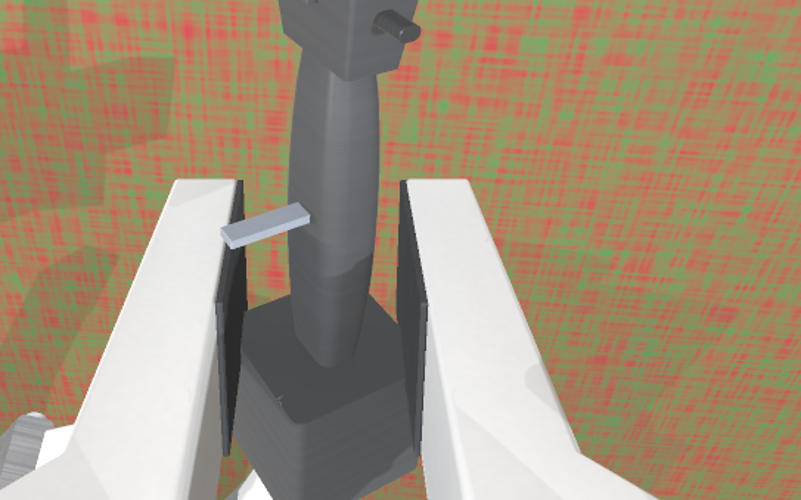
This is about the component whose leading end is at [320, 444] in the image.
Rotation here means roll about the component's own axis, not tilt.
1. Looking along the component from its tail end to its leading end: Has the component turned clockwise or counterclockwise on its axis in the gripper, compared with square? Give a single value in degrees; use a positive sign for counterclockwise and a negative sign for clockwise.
31
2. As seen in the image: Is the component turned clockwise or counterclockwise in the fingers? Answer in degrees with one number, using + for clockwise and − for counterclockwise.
-31
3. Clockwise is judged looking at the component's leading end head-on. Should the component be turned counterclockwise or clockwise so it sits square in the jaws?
counterclockwise
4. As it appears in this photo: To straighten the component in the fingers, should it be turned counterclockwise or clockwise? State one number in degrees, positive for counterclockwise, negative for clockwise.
-31
